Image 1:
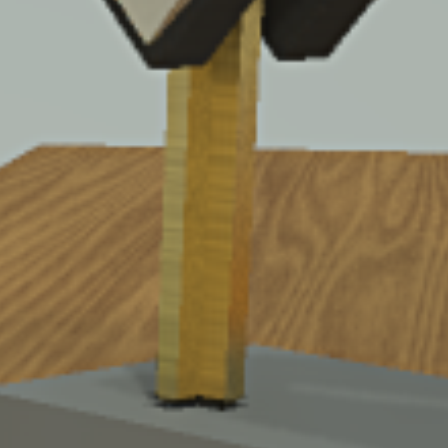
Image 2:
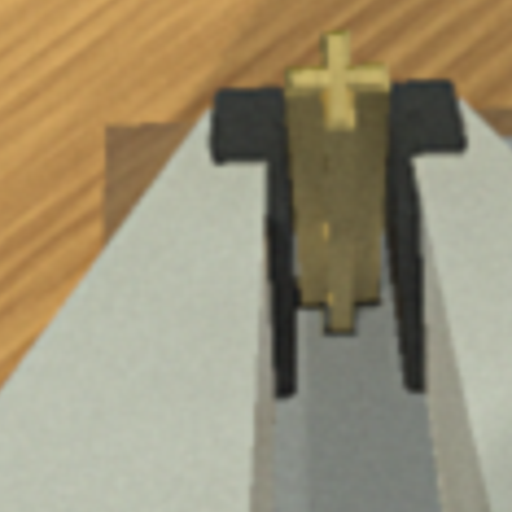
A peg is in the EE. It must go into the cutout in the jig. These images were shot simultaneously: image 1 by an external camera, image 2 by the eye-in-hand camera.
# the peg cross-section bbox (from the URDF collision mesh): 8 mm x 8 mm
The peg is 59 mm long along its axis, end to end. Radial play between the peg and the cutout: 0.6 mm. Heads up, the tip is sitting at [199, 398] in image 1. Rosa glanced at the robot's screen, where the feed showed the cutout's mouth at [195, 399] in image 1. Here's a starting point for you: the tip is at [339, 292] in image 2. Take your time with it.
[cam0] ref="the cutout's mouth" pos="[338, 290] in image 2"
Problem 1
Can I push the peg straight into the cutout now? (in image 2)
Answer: Yes. It's lined up and straight, so slide it straight in.
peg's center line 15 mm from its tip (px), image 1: [206, 221]
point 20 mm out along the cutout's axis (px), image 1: [205, 162]
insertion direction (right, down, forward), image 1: [0.00, 0.95, 0.32]
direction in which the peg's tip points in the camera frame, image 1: [0.00, 0.95, 0.32]
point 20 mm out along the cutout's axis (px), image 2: [337, 231]
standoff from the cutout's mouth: 0.2 mm
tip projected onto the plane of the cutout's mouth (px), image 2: [339, 292]
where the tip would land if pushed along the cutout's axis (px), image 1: [199, 400]
